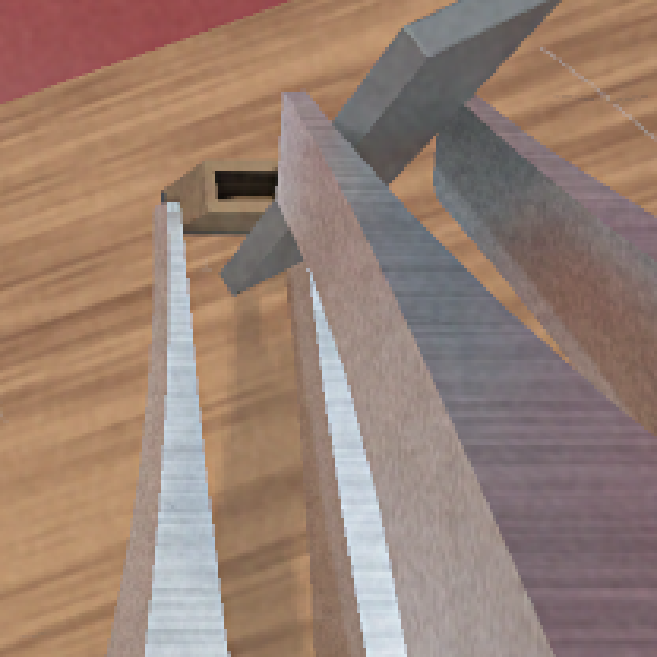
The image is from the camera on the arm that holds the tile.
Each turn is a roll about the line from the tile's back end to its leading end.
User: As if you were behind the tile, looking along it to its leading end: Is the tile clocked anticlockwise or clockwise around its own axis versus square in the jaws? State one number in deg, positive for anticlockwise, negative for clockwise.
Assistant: 24.4
